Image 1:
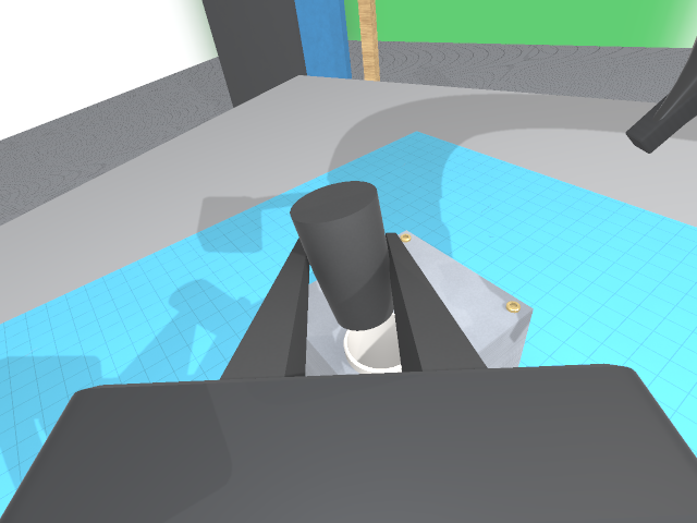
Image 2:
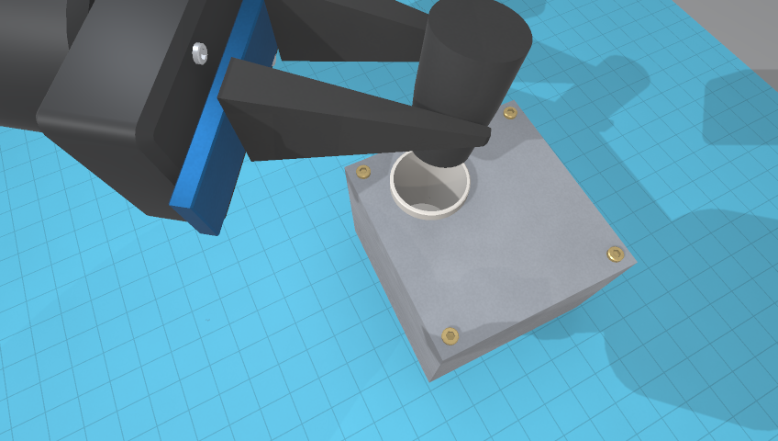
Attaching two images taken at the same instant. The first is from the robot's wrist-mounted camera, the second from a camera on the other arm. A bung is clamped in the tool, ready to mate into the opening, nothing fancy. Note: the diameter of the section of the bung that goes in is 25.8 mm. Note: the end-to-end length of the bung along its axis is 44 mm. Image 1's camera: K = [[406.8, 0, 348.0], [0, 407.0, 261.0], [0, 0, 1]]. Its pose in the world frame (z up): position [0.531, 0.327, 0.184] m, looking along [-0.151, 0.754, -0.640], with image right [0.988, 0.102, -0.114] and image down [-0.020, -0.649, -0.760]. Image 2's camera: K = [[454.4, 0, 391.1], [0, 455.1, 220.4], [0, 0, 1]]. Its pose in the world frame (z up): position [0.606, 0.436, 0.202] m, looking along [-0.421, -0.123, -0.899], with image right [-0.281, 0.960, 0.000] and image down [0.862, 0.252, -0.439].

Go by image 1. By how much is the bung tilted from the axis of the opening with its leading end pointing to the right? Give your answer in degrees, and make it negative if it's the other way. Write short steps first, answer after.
Leading end at (364, 309)
30 mm back along its center line: (344, 239)
If it were straight, that would be at (356, 244)
The difference has a component of 11.8 px to the left
At about 3.15 px/mm, that's 11.8 / 3.15 = 3.7 mm
Its top leans asin(3.7 / 30) = 7° that way, so its leading end points to the right
Final answer: 7

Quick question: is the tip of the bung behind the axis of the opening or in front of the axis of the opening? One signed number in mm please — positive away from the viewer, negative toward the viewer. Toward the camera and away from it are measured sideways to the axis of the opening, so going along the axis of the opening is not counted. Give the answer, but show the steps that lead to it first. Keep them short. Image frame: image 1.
Image 1: leading end at (364, 309), opening at (381, 339)
Image 2: leading end at (439, 142), opening at (430, 178)
Let g be the gap along the axis, d the offset away from image 1's camera, and s the offset to the right in image 1
s ≈ -5.0 mm
In image 1 it looks 10.9 mm out along the axis: 0.63 g + 0.78 d + 0.02 s = 10.9
In image 2 it looks 1.5 mm across the axis (right is positive): 1.0 d + 0.02 s = 1.5
Solving: g = 15.5 mm, d = 1.6 mm
Final answer: 1.6

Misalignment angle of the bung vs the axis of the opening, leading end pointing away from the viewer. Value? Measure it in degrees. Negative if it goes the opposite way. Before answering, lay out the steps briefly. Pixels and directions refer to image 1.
If it were straight, the bung would be seen about 43° from end-on
It's seen about 51° from end-on
Its top leans 51 - 43 = 8° away from the viewer, so its leading end points toward the viewer
Final answer: -8

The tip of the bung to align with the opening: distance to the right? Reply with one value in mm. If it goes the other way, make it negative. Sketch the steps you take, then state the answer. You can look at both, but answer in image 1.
Leading end at (364, 309), opening at (381, 339)
Gap along the axis ≈ 15.6 mm
Pushed straight in, it lands at (368, 337)
Its miss has a component of 13.0 px to the left
Scale that way ≈ 2.61 px/mm
Offset = 13.0 / 2.61 = 5.0 mm
Final answer: 5.0
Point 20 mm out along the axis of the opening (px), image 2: (434, 146)
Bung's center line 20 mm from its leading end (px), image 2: (455, 97)
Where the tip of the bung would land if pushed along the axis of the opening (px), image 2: (435, 167)

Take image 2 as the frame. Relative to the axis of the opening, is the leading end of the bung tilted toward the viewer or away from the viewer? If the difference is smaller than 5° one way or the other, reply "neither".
Toward
